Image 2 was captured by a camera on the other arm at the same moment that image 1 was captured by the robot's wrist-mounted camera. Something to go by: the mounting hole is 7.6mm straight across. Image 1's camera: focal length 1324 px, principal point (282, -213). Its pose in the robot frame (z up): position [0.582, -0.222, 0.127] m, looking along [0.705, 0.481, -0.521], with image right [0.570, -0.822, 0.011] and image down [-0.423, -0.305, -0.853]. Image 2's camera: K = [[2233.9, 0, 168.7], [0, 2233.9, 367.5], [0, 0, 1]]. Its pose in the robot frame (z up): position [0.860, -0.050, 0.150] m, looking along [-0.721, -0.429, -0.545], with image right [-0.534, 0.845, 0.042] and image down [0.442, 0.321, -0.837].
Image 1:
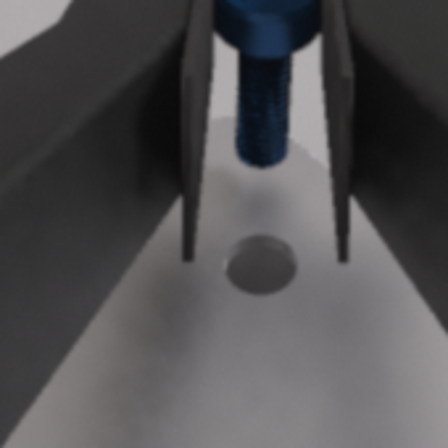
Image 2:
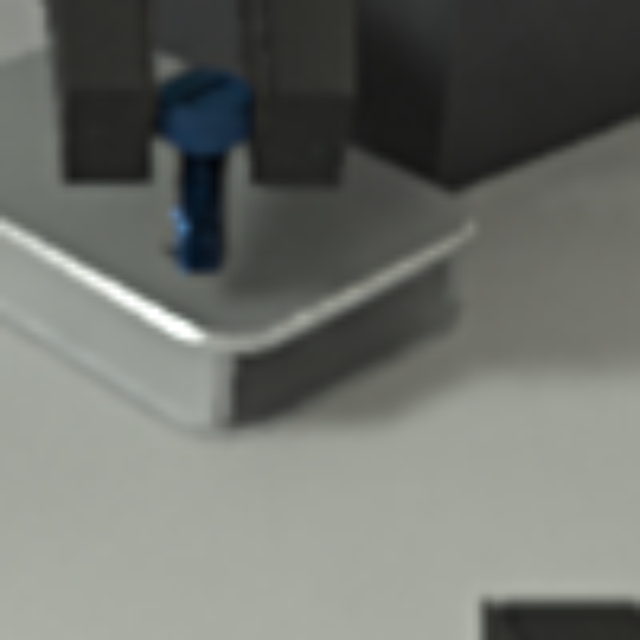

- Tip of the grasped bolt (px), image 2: (200, 263)
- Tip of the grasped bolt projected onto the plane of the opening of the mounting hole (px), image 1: (261, 178)
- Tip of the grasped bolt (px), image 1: (261, 150)
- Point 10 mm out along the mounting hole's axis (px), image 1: (261, 196)
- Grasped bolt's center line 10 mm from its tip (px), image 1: (264, 80)
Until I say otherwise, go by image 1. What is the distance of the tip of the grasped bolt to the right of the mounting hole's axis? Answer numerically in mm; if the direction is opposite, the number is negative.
0.0
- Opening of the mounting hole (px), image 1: (260, 264)
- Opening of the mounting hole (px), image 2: (192, 246)
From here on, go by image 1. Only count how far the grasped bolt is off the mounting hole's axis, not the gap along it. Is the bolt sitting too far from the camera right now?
Yes
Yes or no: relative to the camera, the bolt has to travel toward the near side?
Yes
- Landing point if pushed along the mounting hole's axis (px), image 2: (198, 295)
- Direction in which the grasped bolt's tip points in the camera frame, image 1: [-0.04, 0.87, 0.49]
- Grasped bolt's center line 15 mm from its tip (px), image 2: (203, 151)
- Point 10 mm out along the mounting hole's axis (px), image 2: (196, 173)
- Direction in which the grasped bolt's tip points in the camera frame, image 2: [-0.02, 0.82, 0.58]
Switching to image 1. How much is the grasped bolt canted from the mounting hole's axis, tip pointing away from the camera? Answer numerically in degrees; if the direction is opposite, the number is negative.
-2.1
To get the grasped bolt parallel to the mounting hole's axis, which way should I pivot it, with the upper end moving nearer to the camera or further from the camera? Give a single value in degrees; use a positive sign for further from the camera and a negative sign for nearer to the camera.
-2.1
